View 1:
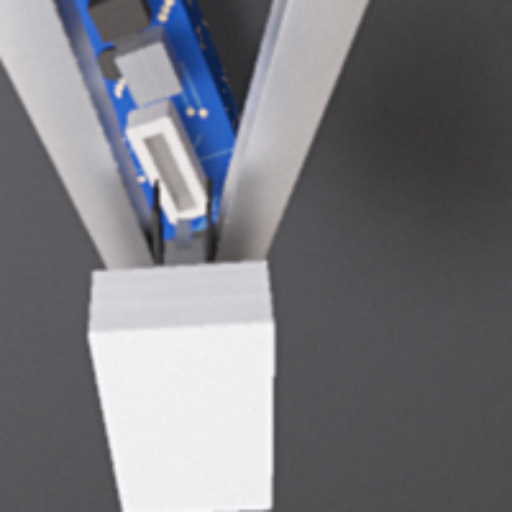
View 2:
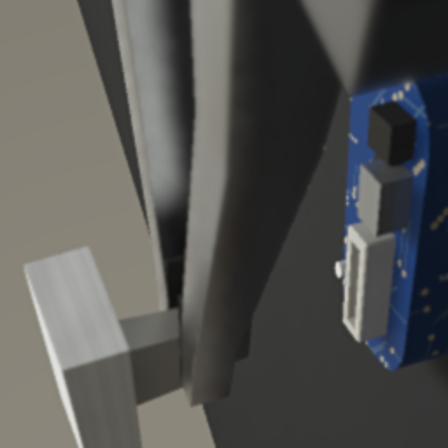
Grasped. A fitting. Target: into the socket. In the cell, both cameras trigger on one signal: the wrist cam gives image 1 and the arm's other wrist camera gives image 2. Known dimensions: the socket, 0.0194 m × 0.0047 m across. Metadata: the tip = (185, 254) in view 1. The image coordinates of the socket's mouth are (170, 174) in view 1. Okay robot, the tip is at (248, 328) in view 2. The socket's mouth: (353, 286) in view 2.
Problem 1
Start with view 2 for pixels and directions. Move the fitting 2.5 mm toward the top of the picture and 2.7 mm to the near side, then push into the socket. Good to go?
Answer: Not yet. That move goes the wrong way. Turn the fitting 18° counterclockwise, as seen from its tail end. Move the fitting 2.5 mm toward the top of the picture and 2.7 mm to the far side. Then guide it straight in.

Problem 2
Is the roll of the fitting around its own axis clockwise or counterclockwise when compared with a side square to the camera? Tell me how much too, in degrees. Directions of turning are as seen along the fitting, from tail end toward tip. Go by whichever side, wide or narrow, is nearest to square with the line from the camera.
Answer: 36° counterclockwise
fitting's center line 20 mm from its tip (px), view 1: (187, 329)
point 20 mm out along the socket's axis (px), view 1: (167, 237)
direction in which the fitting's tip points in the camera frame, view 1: [-0.02, -0.77, 0.64]
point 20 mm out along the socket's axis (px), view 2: (268, 310)
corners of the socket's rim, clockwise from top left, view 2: (351, 240), (360, 250), (354, 330), (346, 319)
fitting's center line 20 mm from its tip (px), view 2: (162, 354)
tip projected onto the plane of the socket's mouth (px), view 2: (359, 297)
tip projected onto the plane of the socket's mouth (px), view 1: (188, 170)
